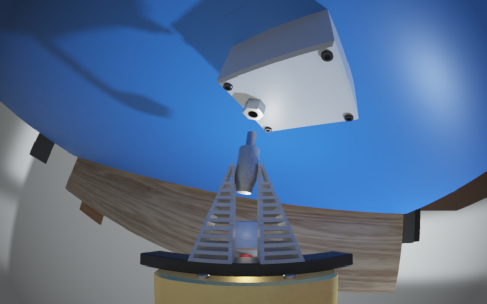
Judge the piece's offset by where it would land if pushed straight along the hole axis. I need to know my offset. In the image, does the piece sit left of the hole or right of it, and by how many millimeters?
Right of it, 2 mm
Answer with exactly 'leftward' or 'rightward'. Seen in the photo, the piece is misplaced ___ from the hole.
rightward
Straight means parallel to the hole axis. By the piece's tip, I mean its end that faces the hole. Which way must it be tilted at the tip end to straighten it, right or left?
right
